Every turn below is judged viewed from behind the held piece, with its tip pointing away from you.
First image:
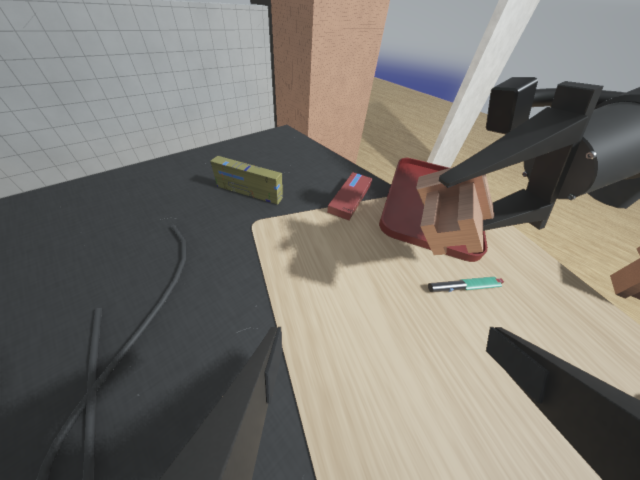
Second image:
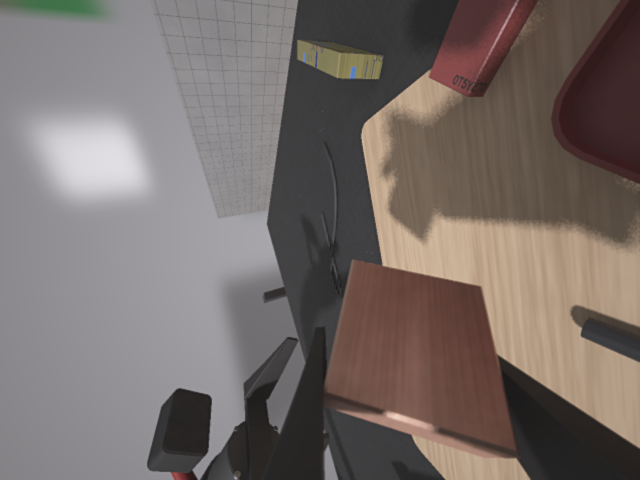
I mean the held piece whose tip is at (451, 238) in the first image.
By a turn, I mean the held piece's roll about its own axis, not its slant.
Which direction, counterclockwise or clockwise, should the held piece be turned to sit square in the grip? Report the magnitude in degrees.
15 degrees counterclockwise
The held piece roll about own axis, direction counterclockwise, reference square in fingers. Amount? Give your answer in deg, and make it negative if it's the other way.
-15
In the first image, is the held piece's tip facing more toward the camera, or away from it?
Toward
